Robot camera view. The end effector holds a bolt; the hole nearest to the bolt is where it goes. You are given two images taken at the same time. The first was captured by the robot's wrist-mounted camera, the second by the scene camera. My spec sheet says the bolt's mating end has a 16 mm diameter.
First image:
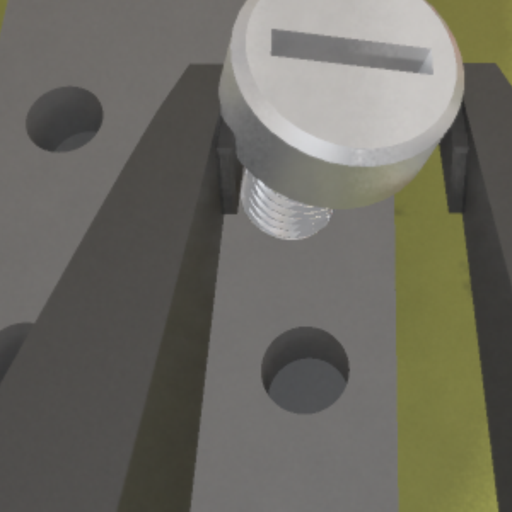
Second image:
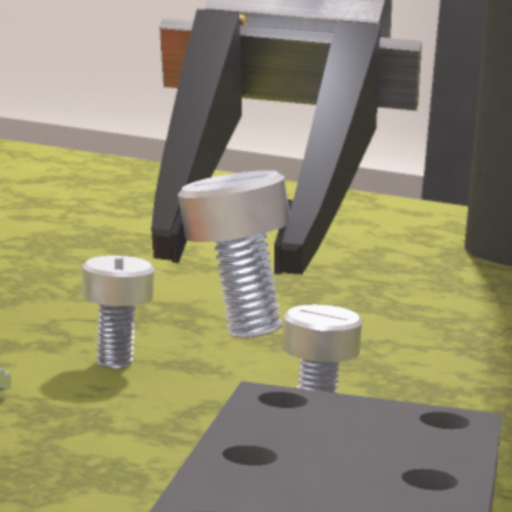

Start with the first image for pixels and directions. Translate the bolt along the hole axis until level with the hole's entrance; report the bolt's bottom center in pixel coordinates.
x=298, y=292
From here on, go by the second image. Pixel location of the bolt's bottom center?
x=255, y=331
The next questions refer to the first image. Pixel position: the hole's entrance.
x=305, y=369
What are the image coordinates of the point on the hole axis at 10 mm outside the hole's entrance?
x=303, y=353
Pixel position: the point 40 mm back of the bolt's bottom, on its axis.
x=345, y=69
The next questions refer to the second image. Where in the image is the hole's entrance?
x=249, y=455
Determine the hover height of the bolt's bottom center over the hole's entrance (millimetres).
43.9 mm
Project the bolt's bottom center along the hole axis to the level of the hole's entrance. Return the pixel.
x=245, y=474
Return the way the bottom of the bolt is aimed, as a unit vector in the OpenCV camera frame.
[0.16, 0.97, 0.19]
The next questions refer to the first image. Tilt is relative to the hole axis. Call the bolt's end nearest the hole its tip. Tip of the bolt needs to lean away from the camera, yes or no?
No
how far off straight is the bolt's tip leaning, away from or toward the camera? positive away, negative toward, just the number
+2°
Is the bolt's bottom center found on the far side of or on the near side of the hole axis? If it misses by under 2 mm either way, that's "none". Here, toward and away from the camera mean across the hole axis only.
Far side
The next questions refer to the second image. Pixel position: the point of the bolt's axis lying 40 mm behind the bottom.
x=232, y=195
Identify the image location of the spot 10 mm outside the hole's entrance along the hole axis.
x=252, y=424
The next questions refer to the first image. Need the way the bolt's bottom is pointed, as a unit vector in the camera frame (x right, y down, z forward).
[-0.23, 0.49, 0.84]
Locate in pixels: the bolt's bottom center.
x=287, y=197
